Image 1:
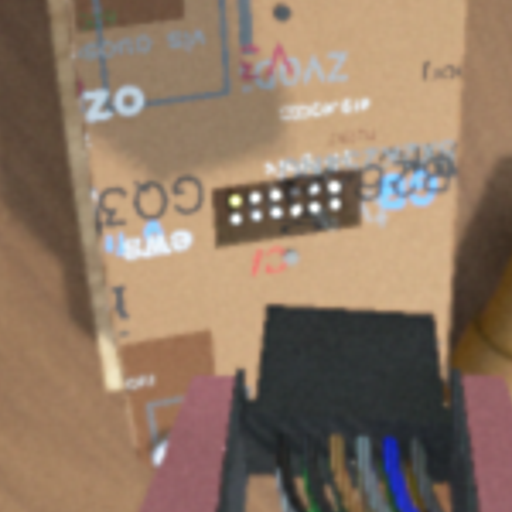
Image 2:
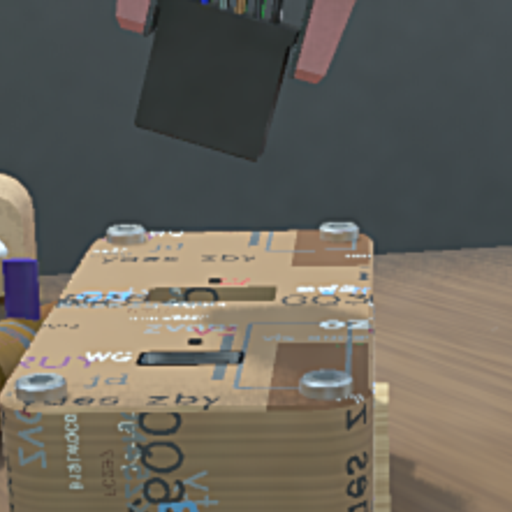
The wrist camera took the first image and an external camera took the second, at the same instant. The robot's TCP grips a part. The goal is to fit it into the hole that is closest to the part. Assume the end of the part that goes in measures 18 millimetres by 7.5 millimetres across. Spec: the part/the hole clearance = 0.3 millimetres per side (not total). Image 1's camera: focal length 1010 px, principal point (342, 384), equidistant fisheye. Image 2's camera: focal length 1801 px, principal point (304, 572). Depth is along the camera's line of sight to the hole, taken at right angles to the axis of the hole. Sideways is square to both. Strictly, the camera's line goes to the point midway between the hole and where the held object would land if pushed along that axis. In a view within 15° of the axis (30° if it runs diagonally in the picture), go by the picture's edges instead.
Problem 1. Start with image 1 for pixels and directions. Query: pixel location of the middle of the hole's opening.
(288, 207)

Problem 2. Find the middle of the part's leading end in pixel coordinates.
(348, 335)

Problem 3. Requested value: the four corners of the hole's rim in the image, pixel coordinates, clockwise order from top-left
(210, 188), (362, 167), (361, 226), (215, 248)

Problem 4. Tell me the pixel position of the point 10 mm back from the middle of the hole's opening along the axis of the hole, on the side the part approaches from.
(309, 246)

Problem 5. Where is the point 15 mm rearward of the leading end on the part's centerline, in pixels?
(348, 426)

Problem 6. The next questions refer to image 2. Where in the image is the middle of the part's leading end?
(199, 140)

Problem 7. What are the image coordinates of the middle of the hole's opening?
(211, 294)

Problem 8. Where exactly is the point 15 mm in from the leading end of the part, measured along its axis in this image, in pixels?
(225, 35)

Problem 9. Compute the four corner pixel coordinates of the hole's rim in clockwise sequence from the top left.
(149, 287), (277, 286), (274, 301), (143, 302)

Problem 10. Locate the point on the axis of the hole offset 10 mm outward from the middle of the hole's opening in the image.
(208, 225)

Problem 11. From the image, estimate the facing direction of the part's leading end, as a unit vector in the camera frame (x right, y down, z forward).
[-0.27, 0.89, 0.38]

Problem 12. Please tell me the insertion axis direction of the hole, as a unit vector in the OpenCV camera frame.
[0.02, 0.92, 0.40]

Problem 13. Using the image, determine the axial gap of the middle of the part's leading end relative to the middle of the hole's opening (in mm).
20.9 mm

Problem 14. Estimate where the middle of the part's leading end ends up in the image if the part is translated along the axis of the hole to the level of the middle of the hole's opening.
(205, 285)

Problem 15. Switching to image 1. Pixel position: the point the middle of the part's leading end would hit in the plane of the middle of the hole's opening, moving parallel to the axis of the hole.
(300, 244)

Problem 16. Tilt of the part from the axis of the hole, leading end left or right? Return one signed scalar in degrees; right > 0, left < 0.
15.7

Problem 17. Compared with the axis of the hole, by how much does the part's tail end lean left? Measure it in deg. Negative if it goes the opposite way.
15.7

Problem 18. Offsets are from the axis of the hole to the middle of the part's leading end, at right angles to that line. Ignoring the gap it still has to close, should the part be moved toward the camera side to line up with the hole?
Yes

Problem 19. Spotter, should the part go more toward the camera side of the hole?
Yes

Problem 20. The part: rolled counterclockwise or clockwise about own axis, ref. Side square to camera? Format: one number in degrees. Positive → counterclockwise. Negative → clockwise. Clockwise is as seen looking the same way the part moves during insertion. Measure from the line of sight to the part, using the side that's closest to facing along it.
-3.9

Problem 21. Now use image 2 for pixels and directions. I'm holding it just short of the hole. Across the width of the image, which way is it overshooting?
To the left.

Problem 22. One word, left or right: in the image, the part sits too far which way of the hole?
left

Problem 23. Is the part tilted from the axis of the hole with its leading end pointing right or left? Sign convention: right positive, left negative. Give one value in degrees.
-16.7

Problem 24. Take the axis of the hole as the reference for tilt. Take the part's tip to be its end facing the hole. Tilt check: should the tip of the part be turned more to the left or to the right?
right
